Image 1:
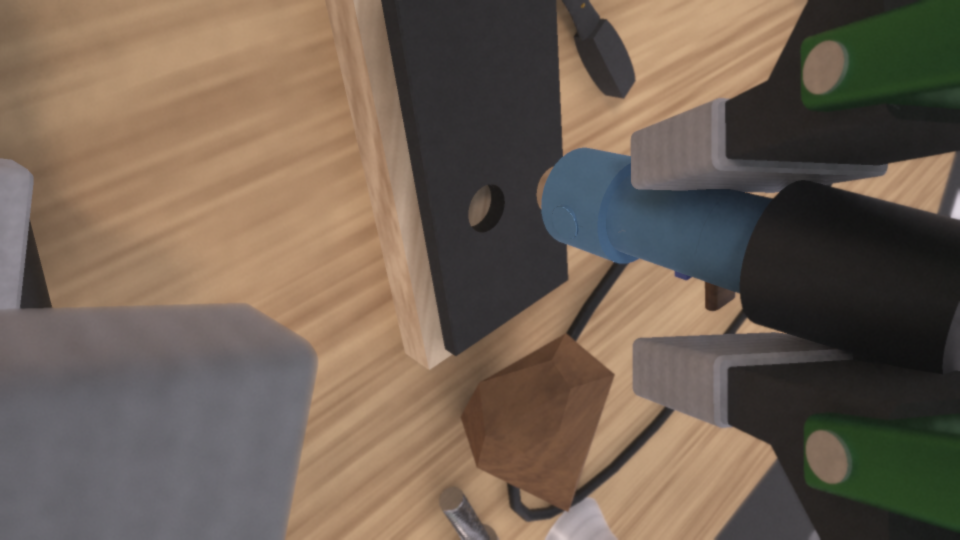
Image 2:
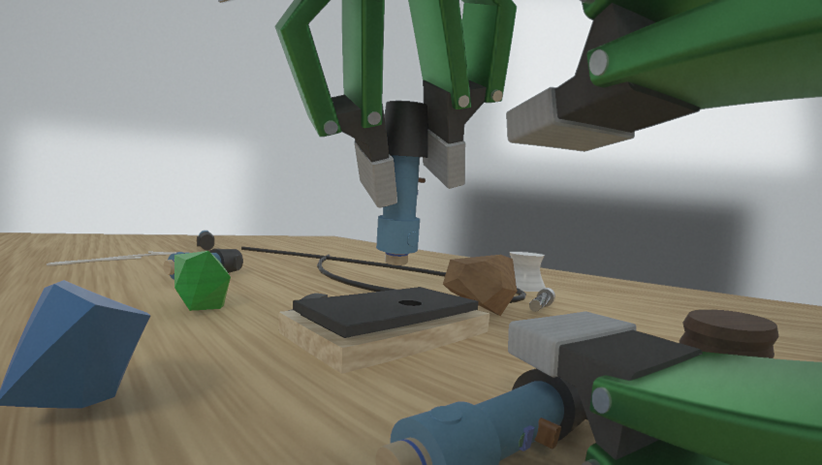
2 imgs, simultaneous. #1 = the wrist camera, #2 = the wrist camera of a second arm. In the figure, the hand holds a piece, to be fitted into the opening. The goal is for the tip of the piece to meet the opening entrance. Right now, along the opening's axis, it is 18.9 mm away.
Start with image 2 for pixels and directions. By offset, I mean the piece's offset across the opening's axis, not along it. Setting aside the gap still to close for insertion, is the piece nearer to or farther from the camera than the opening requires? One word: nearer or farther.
nearer
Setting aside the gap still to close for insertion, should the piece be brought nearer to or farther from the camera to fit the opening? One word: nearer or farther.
farther
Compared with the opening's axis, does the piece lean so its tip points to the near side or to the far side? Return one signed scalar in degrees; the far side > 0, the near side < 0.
8
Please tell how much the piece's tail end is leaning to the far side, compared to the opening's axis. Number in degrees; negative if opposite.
-8
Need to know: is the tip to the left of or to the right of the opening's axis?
left
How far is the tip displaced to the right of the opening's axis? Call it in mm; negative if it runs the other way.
-7.6
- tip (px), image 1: (555, 190)
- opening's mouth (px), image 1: (487, 208)
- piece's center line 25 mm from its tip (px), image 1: (660, 219)
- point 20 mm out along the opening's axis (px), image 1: (555, 235)
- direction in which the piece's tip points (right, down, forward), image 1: [-0.58, -0.28, 0.77]
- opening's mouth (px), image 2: (410, 302)
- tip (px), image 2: (396, 262)
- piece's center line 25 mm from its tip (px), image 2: (399, 205)
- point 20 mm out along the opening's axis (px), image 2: (413, 259)
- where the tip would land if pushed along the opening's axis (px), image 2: (393, 304)
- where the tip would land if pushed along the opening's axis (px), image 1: (488, 168)
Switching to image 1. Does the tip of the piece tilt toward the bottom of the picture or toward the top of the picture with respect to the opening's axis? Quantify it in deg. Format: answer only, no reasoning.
1 deg down
